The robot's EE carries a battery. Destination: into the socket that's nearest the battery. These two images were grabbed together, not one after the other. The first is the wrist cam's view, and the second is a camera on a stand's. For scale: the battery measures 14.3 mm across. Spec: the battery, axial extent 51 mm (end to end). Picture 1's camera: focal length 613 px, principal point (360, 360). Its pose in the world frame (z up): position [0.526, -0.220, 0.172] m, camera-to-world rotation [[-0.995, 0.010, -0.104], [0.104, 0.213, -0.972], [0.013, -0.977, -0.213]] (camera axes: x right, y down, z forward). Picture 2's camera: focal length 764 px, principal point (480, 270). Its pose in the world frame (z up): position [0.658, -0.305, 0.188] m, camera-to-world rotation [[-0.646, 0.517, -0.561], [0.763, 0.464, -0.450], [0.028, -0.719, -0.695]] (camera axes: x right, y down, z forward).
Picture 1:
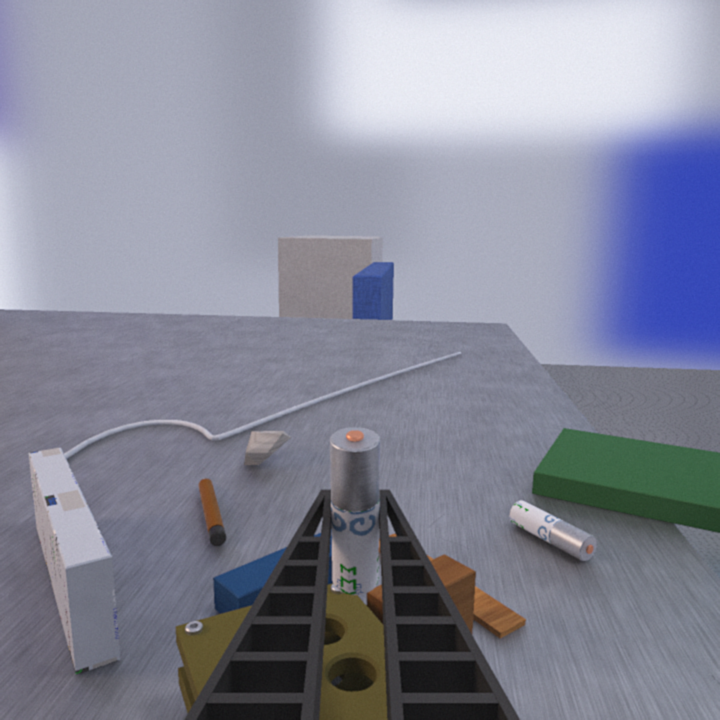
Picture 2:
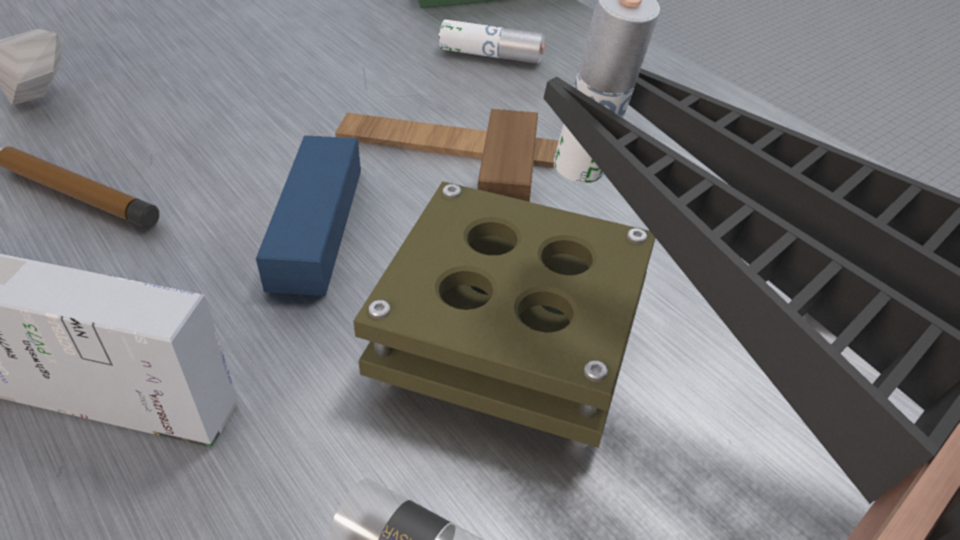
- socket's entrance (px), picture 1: (352, 671)
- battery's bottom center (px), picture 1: (355, 579)
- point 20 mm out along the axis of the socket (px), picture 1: (353, 616)
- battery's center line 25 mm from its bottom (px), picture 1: (355, 512)
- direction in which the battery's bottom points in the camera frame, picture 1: [0.00, 0.93, 0.36]
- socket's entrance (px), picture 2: (567, 254)
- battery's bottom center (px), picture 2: (579, 165)
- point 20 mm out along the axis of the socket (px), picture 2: (574, 203)
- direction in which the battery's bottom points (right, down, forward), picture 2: [-0.13, 0.63, 0.77]
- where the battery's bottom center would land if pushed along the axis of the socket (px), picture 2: (566, 252)
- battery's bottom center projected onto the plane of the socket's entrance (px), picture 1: (354, 669)
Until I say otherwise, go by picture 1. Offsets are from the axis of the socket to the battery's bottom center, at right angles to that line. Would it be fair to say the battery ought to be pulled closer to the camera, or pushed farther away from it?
pulled
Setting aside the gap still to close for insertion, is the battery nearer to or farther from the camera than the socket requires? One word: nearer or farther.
farther
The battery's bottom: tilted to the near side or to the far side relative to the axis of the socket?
far side
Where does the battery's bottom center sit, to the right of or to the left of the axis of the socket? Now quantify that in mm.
right, 1 mm
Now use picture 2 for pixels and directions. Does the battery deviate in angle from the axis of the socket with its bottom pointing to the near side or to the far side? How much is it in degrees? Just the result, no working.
far side, 6°
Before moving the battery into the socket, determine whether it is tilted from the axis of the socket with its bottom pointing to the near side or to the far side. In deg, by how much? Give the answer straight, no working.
far side, 6°
